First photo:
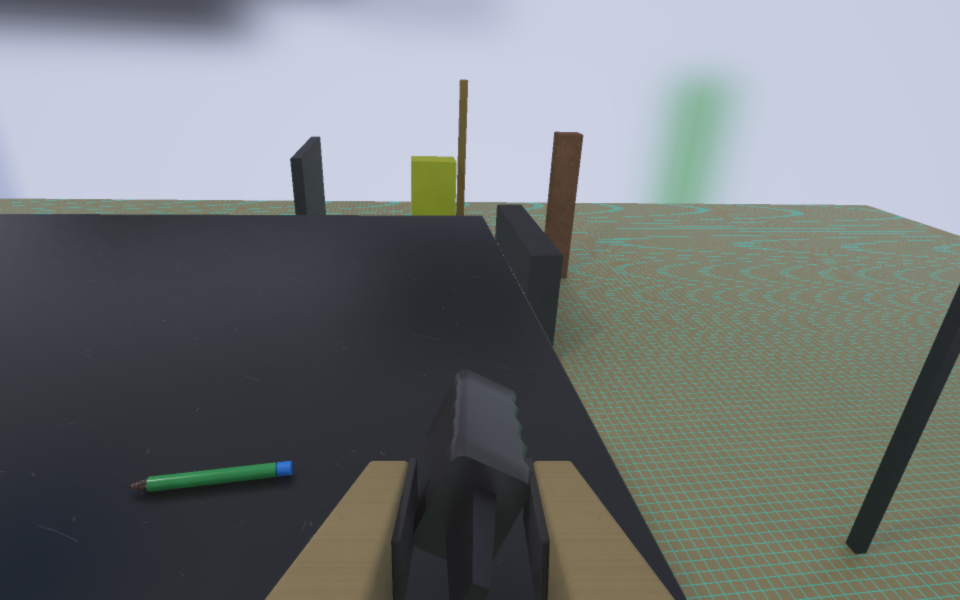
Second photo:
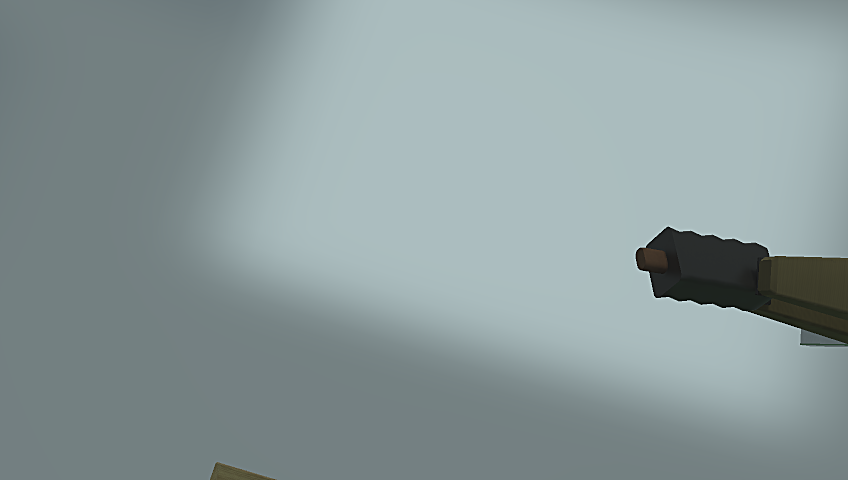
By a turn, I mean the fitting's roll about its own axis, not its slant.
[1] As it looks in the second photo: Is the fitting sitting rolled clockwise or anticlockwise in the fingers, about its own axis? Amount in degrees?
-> Anticlockwise, 25.6°

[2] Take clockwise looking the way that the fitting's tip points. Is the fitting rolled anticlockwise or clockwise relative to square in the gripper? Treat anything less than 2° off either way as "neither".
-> Clockwise
